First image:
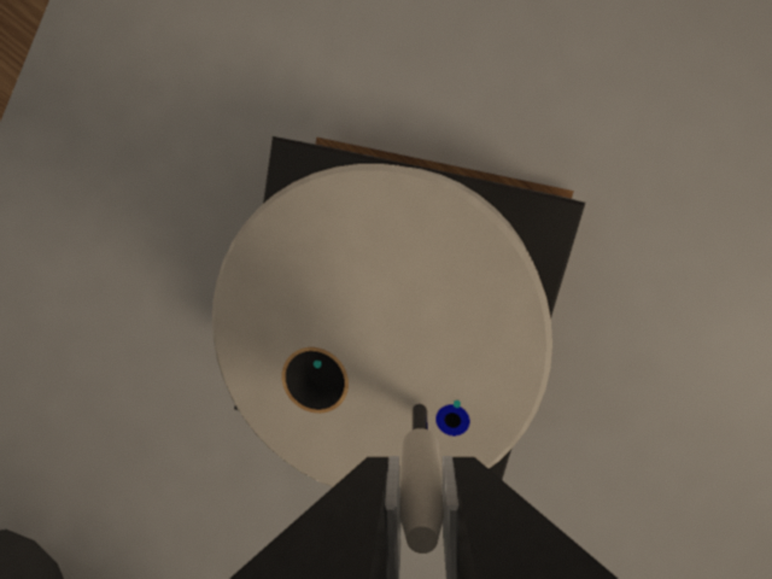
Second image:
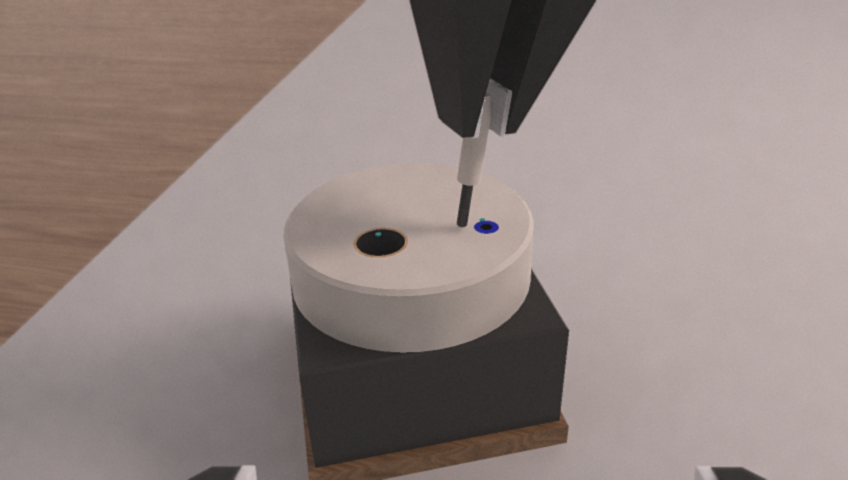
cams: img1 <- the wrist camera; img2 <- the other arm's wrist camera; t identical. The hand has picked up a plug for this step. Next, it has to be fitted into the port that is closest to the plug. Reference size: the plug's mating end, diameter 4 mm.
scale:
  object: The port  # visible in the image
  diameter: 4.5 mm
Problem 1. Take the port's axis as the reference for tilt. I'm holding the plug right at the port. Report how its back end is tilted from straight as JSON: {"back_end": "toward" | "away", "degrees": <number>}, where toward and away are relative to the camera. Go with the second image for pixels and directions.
{"back_end": "away", "degrees": 4}
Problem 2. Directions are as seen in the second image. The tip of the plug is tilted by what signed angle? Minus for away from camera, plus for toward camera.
+4°
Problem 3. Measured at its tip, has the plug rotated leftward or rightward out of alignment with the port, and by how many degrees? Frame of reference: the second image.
Leftward, 8°
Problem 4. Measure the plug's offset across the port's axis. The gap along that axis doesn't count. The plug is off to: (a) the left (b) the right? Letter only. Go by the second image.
a
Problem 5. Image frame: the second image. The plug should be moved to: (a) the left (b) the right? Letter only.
b
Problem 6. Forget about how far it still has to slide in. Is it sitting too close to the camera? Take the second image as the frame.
Yes
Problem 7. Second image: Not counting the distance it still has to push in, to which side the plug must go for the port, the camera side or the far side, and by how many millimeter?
To the far side, 1 mm.
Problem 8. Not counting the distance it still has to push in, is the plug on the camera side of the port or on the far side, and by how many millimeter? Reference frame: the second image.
On the camera side, 1 mm.
